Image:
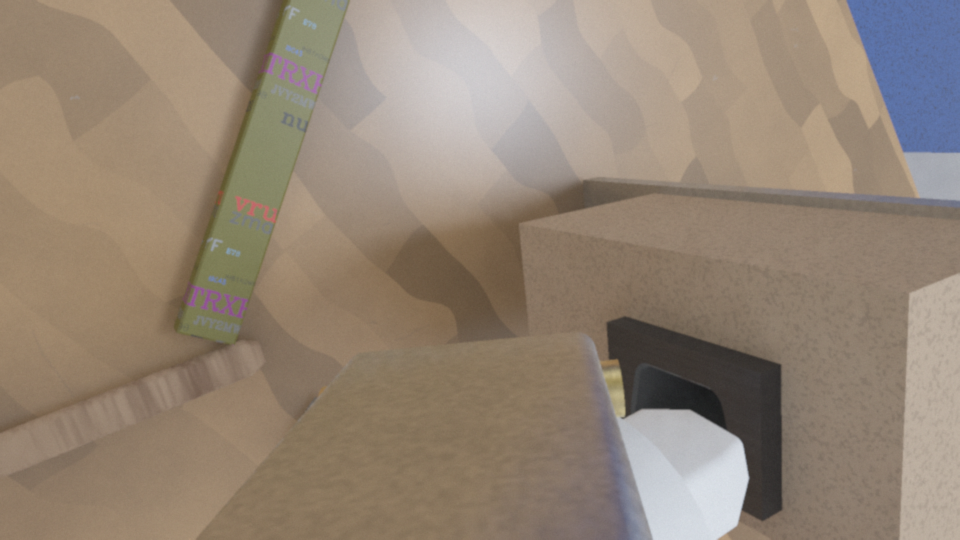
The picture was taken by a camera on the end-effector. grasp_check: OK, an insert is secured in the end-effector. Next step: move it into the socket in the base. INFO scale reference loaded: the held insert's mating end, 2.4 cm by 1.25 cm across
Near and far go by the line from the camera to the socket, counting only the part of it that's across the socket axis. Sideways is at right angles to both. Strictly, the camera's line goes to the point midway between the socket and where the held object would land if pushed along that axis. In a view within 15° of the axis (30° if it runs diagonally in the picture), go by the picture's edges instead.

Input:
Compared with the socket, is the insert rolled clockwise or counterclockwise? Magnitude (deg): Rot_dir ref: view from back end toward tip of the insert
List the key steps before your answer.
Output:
Across its tip, its midline runs from (680, 422) to (748, 463)
Matched to the socket, that would run from (680, 427) to (748, 458)
So it's rolled about 8° clockwise
So: Clockwise, 8°
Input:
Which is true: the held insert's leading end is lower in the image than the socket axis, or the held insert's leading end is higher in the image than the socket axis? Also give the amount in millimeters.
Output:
Lower, 7.6 mm
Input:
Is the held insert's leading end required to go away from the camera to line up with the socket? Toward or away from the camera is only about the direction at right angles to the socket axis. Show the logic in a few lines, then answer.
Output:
Tip at (712, 442), socket at (676, 412)
Gap along the axis ≈ 10.9 mm
Pushed straight in, it lands at (754, 422)
Its miss has a component of 63.8 px towards the camera
Scale that way ≈ 3.45 px/mm
Offset = 63.8 / 3.45 = 18.5 mm
So: Yes
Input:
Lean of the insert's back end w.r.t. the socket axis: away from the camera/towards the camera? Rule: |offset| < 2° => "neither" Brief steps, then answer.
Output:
If it were straight, the insert would be seen about 50° from end-on
It's seen about 53° from end-on
Its back end leans 53 - 50 = 3° away from the camera, so its tip points towards the camera
So: Away
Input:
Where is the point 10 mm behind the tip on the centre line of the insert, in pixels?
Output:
(671, 466)
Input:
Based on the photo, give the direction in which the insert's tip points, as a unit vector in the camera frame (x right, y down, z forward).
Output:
[0.84, -0.30, 0.45]
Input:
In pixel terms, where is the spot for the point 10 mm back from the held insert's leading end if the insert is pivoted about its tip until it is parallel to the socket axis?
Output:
(671, 461)
